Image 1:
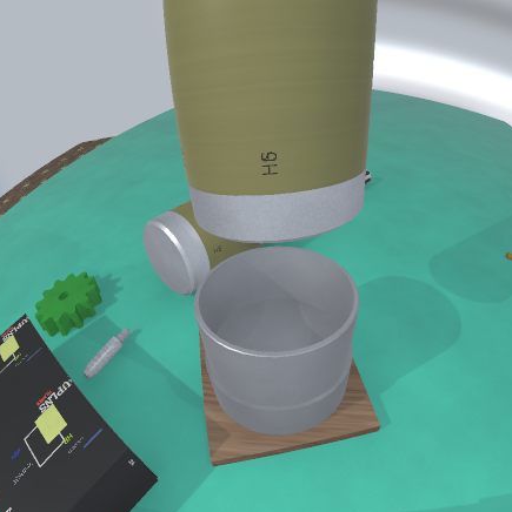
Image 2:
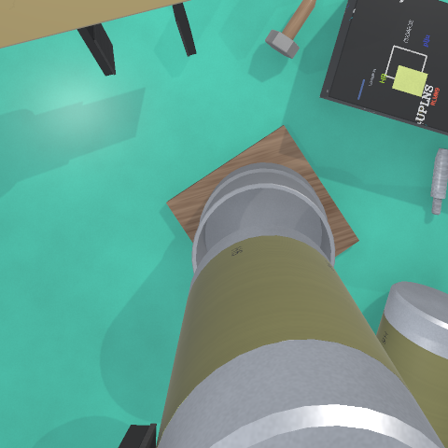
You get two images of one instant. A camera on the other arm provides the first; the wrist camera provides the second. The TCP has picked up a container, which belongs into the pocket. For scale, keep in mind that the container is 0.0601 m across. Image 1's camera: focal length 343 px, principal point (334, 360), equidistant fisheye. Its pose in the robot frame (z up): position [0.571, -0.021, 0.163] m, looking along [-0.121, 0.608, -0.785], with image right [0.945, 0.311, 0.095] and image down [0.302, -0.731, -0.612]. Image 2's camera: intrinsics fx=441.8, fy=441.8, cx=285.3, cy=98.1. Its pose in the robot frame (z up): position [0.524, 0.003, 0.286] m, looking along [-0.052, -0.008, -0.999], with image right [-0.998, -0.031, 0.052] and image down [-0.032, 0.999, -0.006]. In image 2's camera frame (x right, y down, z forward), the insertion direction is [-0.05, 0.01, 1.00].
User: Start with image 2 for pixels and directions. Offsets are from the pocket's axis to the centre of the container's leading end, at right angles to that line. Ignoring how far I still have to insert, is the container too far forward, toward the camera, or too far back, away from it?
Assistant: It's too far back.
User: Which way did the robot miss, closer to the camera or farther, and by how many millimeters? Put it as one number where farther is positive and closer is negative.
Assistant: +3 mm
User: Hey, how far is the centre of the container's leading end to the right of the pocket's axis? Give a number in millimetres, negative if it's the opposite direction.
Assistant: 0
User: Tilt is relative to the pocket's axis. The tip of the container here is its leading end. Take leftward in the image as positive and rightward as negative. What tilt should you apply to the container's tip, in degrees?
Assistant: -4°
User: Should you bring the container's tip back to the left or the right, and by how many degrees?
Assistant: The right, 4°
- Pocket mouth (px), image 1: (276, 291)
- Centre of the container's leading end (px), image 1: (278, 204)
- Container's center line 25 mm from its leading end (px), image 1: (274, 138)
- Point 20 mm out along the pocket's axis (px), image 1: (275, 252)
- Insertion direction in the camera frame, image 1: [-0.10, 0.61, 0.78]
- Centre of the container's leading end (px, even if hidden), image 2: (264, 297)
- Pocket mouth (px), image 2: (264, 255)
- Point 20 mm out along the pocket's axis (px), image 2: (264, 270)
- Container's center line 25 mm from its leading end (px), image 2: (269, 329)
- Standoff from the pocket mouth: 40 mm
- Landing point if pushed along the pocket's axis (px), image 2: (263, 261)
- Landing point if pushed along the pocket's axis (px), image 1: (279, 286)
